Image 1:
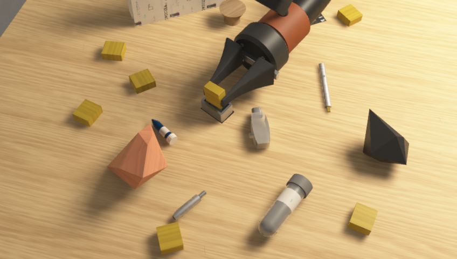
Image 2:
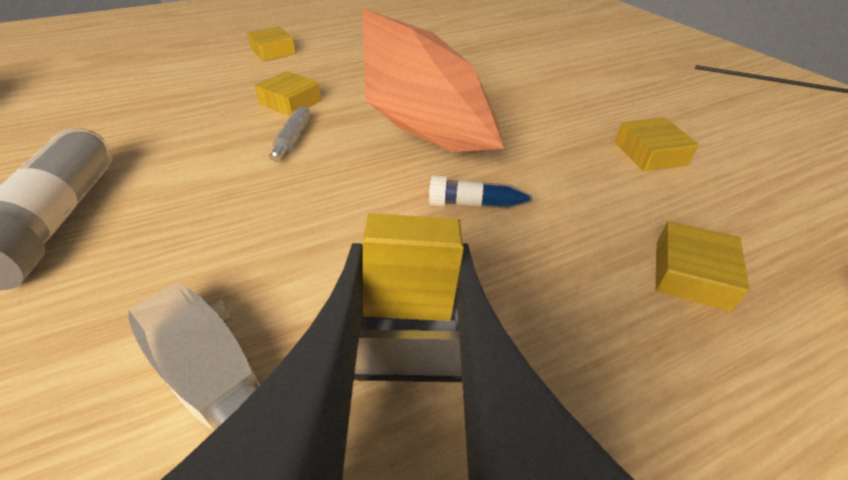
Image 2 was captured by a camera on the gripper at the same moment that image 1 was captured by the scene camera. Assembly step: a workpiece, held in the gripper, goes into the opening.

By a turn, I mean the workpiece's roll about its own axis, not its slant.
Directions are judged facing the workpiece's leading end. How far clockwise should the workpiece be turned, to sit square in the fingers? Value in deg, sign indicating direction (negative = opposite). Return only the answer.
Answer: 0
